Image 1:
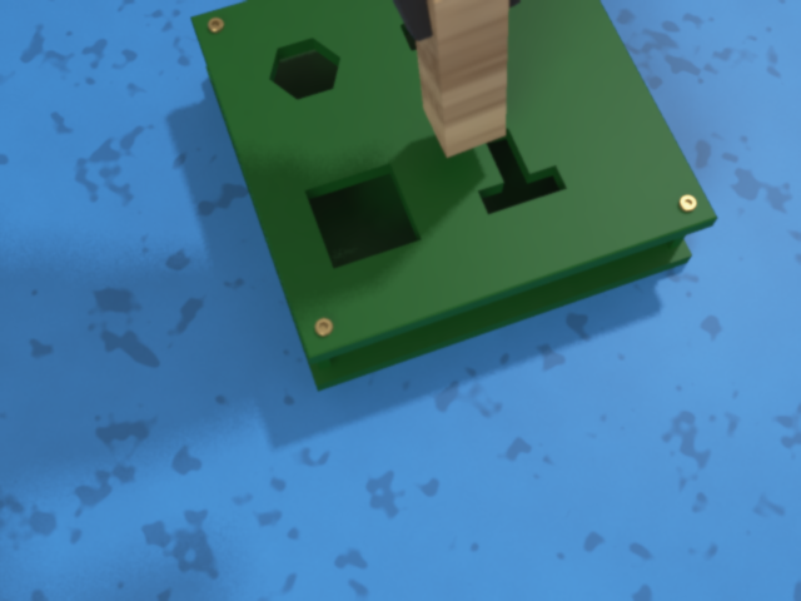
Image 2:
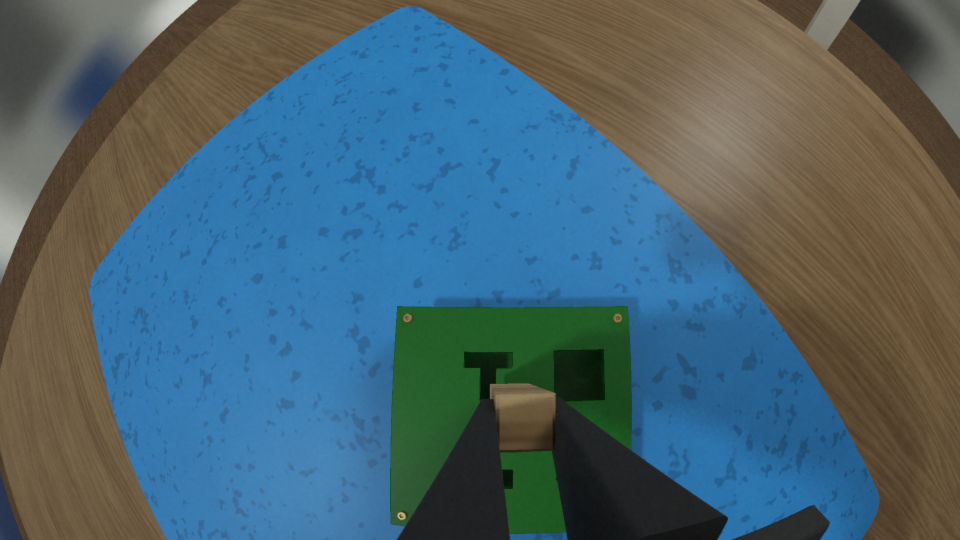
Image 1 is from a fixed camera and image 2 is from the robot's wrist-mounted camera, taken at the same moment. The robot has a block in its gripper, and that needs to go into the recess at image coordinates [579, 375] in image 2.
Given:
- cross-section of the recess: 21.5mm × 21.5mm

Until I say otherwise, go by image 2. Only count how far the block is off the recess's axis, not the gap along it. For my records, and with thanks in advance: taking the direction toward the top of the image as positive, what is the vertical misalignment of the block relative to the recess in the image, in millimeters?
-10 mm
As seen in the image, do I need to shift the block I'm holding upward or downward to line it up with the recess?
upward
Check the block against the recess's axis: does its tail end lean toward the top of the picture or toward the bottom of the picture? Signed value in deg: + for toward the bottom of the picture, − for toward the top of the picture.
3
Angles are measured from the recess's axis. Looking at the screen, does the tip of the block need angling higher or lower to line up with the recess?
Lower
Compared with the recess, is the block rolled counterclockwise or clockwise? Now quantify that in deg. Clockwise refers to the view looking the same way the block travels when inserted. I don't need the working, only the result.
counterclockwise, 1°
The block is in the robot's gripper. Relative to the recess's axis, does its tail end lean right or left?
right
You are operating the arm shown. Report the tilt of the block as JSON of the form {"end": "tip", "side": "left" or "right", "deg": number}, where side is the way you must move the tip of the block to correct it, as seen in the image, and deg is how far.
{"end": "tip", "side": "right", "deg": 4}
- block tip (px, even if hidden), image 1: [464, 123]
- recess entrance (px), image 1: [362, 214]
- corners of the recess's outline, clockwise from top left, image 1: [304, 190], [390, 163], [421, 239], [333, 268]
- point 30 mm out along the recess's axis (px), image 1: [357, 148]
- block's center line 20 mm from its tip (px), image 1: [461, 72]
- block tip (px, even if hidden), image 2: [508, 402]
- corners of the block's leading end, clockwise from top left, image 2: [492, 386], [525, 385], [525, 418], [492, 418]
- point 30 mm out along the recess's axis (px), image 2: [596, 372]
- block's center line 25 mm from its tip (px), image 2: [514, 409]
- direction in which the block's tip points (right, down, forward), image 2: [0.00, 0.25, 0.97]
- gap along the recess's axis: 8 mm
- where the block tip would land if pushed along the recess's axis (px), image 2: [508, 401]
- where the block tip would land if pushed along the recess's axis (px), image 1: [462, 142]
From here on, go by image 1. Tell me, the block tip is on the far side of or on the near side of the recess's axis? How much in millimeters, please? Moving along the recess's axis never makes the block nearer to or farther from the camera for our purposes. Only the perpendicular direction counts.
far side, 20 mm
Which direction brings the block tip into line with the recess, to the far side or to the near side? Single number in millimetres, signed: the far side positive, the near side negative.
-20
